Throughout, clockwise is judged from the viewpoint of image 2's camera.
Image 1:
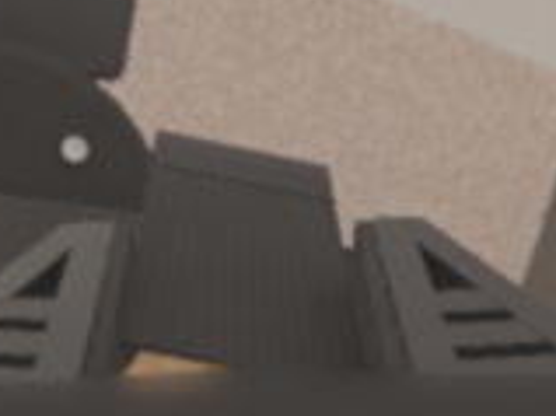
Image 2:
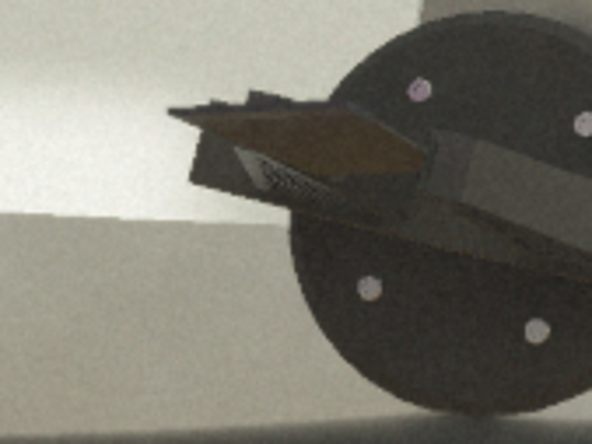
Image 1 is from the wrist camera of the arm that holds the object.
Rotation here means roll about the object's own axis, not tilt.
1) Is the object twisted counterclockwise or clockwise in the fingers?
Counterclockwise
